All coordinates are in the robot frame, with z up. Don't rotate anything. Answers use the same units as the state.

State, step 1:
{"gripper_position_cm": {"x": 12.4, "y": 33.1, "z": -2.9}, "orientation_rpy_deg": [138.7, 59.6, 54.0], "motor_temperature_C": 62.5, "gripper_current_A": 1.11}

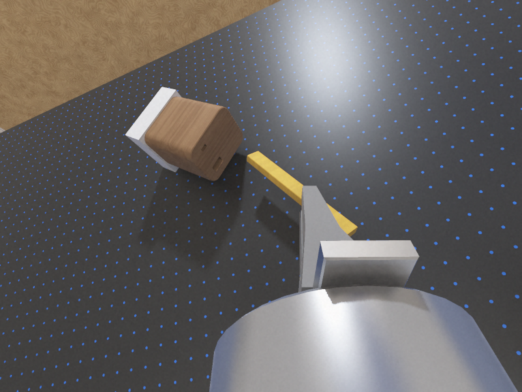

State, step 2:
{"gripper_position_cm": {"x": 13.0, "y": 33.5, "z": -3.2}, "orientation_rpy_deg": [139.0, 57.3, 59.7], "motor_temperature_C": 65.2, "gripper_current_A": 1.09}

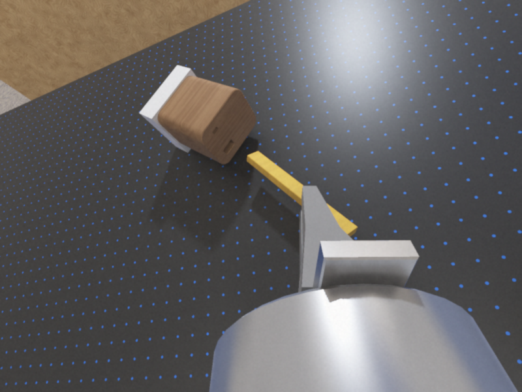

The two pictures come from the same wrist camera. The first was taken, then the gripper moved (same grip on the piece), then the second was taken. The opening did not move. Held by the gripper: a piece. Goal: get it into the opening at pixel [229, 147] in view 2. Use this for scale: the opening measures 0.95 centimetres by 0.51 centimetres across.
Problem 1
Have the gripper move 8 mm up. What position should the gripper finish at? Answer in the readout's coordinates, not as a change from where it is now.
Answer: {"x": 13.0, "y": 33.5, "z": -2.4}
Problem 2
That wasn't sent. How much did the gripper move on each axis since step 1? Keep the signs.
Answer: {"x": 0.6, "y": 0.4, "z": -0.3}
